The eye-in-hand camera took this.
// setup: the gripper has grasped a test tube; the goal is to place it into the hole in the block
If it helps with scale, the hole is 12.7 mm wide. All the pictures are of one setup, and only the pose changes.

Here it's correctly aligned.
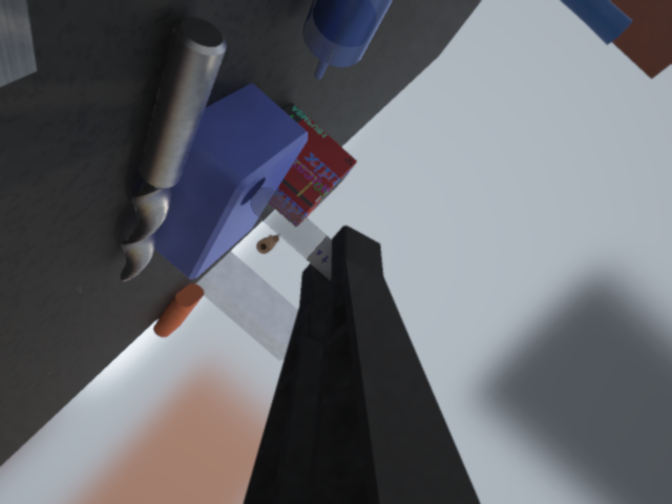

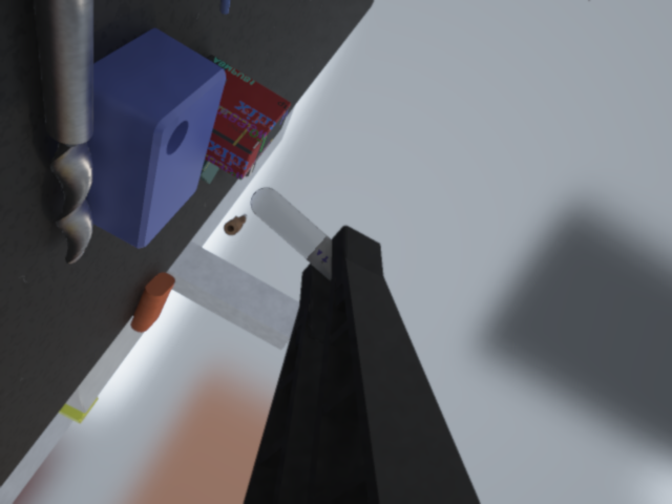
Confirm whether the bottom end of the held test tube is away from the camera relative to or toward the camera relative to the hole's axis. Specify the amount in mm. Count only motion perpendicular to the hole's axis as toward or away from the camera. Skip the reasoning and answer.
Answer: away, 4.2 mm
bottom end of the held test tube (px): (254, 192)
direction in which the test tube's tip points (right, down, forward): [-0.75, -0.66, -0.04]
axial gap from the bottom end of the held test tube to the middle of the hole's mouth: 29.4 mm

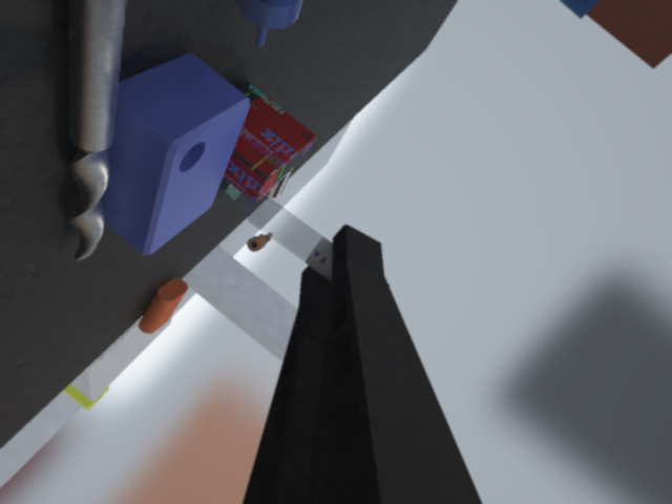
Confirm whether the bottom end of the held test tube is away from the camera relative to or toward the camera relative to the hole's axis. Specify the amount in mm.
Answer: away, 2.7 mm
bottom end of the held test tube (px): (249, 202)
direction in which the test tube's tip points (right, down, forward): [-0.81, -0.58, 0.03]
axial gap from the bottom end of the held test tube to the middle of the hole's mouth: 23.8 mm

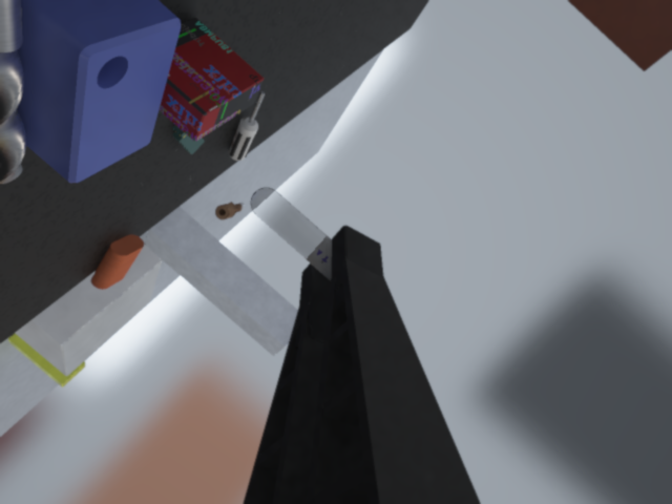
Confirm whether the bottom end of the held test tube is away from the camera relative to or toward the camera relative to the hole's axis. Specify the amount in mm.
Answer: away, 4.6 mm
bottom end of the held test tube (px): (254, 192)
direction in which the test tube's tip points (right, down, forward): [-0.75, -0.66, -0.04]
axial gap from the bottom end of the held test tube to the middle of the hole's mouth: 58.8 mm

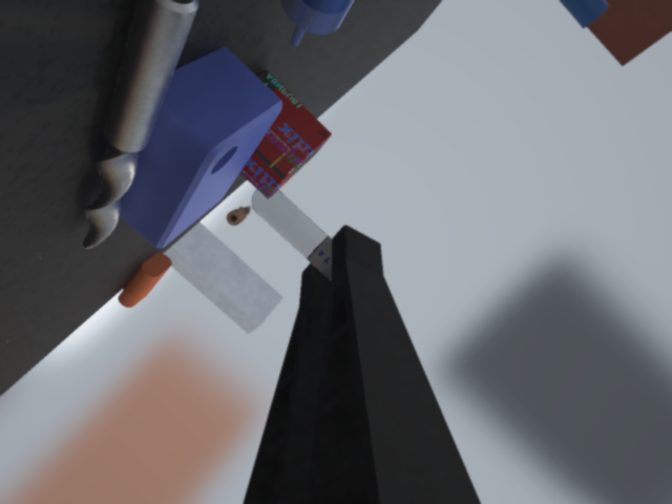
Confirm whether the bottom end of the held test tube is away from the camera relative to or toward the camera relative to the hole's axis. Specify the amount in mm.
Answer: toward, 0.1 mm
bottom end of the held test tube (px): (256, 190)
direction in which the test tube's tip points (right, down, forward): [-0.73, -0.67, -0.11]
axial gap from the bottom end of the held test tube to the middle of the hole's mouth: 14.2 mm

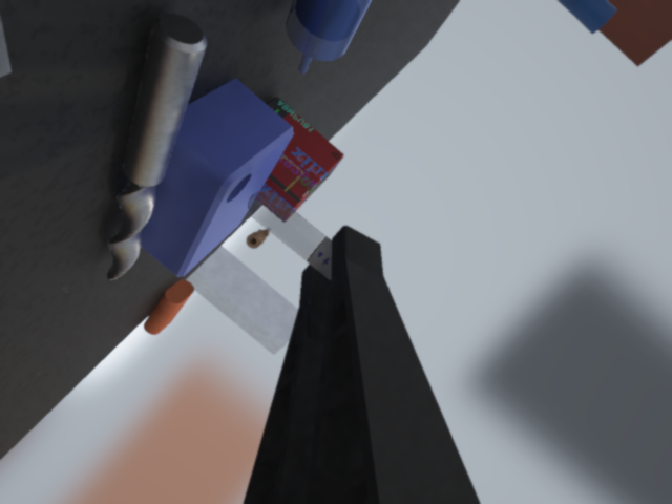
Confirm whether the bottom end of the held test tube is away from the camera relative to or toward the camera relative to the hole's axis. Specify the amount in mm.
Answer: toward, 1.4 mm
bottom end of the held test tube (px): (251, 196)
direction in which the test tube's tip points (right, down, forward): [-0.77, -0.63, -0.09]
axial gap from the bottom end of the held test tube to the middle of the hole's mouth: 5.2 mm

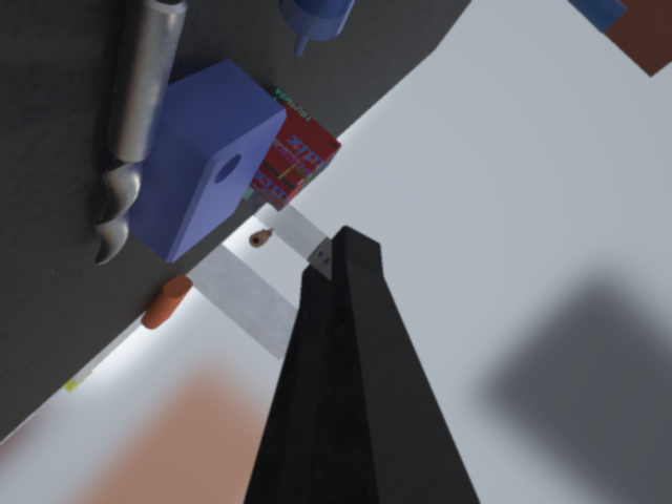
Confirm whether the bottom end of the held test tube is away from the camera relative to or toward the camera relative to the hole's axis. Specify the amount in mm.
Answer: away, 2.0 mm
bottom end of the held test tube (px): (253, 194)
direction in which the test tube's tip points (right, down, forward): [-0.76, -0.64, -0.10]
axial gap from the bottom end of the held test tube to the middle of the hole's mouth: 11.2 mm

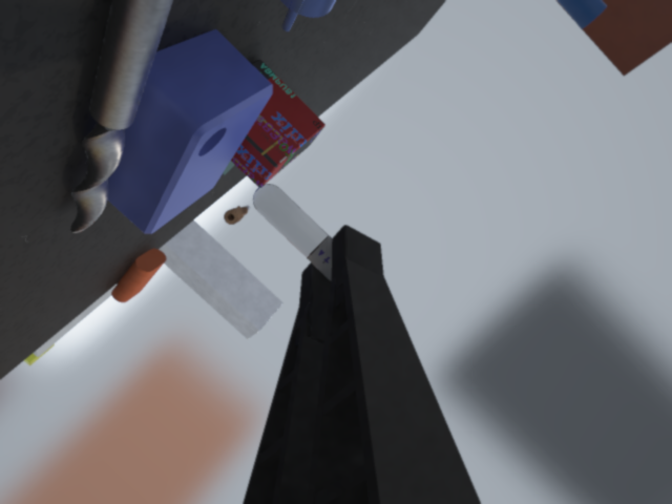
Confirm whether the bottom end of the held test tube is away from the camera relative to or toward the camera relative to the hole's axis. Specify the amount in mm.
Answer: away, 1.2 mm
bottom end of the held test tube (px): (257, 188)
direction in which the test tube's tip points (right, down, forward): [-0.72, -0.69, -0.11]
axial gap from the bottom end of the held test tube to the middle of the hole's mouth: 20.6 mm
